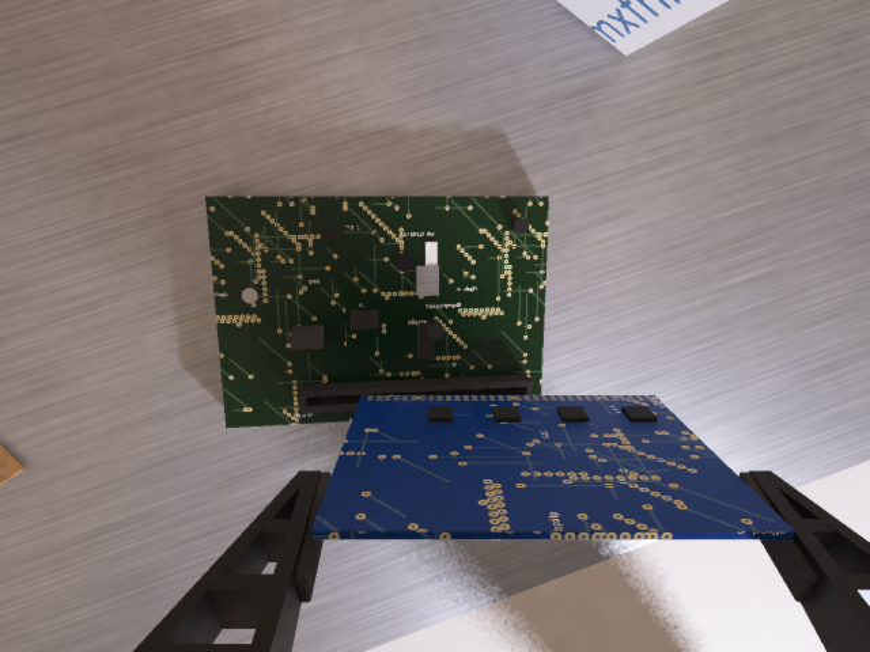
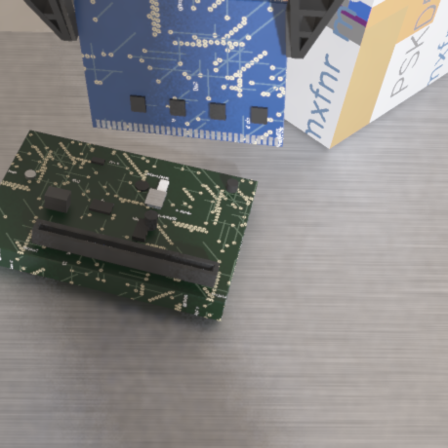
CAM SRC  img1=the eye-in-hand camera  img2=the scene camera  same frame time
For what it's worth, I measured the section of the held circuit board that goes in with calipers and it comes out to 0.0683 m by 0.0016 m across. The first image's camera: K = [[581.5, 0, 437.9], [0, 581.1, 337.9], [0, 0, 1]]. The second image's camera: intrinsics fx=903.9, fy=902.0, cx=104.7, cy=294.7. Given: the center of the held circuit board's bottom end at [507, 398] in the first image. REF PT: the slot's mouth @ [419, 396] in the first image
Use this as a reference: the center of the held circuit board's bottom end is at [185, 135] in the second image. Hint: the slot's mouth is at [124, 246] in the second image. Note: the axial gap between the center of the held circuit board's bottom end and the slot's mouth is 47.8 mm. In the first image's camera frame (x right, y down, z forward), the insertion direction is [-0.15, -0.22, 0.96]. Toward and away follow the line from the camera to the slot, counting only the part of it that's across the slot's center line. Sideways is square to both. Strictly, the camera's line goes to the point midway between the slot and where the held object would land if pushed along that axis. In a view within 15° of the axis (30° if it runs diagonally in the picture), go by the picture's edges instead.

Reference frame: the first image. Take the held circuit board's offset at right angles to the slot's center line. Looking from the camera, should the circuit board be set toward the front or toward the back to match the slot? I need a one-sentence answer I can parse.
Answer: It should be set toward the back.
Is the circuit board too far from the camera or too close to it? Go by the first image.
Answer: Too close to the camera, by 6.0 mm.
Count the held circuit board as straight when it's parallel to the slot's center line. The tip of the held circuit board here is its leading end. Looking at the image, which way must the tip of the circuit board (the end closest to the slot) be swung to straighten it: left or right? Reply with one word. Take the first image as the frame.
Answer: left
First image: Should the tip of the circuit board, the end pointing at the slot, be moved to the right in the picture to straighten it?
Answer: No
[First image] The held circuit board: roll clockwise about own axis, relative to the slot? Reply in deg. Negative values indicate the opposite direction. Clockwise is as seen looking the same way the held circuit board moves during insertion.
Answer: 0
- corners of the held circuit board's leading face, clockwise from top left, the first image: [367, 394], [648, 394], [647, 401], [367, 401]
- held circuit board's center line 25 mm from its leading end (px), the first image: [522, 443]
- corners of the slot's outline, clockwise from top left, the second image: [40, 223], [213, 265], [211, 270], [38, 228]
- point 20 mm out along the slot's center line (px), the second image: [127, 209]
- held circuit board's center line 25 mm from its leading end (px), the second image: [182, 77]
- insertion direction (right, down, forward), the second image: [-0.04, 0.64, 0.77]
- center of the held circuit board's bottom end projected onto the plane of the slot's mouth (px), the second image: [172, 229]
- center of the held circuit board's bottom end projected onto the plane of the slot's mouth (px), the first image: [467, 349]
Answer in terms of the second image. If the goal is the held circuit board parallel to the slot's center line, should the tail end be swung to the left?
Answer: no
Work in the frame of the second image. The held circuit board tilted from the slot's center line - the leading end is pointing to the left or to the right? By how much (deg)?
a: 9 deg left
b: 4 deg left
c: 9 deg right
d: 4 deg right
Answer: c
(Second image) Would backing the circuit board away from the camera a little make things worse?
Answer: Yes
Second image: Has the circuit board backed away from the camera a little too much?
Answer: Yes
